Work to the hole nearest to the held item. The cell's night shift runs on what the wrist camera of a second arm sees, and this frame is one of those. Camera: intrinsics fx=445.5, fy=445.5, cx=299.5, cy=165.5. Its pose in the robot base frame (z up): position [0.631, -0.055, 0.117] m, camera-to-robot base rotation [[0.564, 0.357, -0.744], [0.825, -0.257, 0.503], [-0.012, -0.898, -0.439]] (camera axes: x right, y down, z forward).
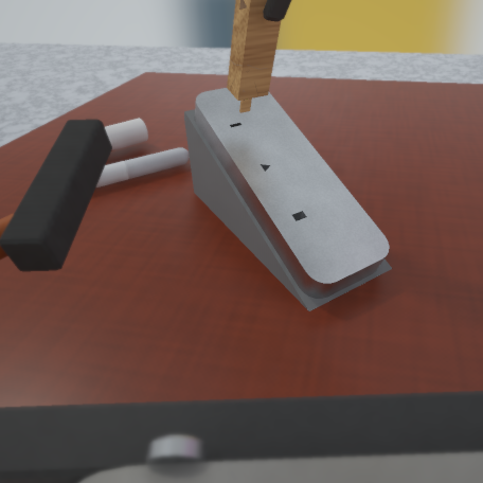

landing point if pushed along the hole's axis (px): (241, 129)
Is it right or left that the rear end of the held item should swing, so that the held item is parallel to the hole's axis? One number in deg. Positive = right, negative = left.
1
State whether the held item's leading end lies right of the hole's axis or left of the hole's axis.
right
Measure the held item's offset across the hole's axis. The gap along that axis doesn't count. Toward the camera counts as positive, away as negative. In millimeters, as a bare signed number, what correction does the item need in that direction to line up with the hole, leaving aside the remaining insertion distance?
-2.6
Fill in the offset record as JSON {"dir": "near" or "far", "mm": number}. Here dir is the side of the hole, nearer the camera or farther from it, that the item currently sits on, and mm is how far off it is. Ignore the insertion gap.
{"dir": "near", "mm": 2.6}
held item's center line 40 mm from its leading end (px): (256, 24)
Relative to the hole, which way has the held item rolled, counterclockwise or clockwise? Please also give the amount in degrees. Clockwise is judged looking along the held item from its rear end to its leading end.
Hard to tell from this view: probably between 27° clockwise and 9° counterclockwise. I'd look again from closer, or from another side.
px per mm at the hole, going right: 2.2
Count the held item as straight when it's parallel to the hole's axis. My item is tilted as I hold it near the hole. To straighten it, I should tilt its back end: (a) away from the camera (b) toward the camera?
b
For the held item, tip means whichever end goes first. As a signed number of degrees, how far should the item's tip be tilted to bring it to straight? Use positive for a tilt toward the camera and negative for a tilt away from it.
-5°
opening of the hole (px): (235, 124)
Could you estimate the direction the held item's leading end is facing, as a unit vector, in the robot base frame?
[-0.32, -0.03, -0.95]
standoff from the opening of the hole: 0.0108 m
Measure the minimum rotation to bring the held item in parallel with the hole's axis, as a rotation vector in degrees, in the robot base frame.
[1, 5, -1]
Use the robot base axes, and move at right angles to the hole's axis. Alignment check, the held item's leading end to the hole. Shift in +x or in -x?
-x
